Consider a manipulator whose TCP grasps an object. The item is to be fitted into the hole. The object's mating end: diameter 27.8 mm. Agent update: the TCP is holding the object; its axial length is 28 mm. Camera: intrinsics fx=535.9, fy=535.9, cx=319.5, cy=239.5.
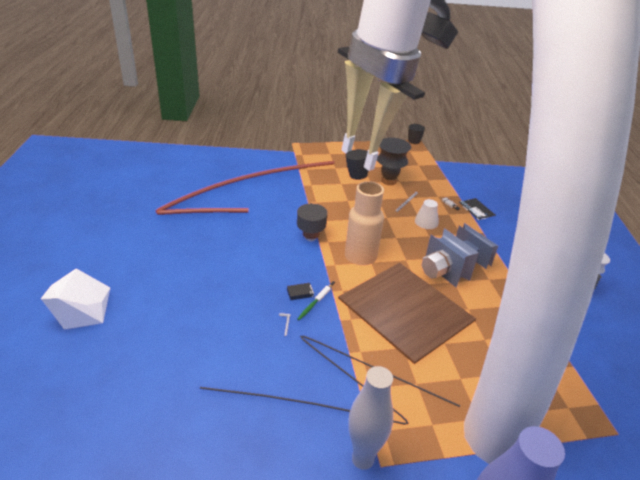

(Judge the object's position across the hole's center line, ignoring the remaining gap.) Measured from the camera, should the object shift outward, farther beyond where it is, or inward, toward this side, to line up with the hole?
Inward
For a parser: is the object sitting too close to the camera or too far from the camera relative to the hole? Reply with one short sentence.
It is too far from the camera.
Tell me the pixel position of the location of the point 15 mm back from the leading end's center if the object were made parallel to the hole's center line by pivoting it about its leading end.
(359, 164)
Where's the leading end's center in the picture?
(358, 175)
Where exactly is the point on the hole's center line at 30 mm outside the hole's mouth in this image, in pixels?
(373, 166)
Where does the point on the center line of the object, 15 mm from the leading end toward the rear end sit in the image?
(358, 164)
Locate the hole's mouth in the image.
(370, 188)
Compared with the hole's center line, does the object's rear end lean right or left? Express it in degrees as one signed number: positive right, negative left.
-8
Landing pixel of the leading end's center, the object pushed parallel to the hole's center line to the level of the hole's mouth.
(357, 182)
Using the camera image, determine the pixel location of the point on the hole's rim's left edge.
(358, 187)
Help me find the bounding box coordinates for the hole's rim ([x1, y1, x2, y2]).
[358, 182, 382, 194]
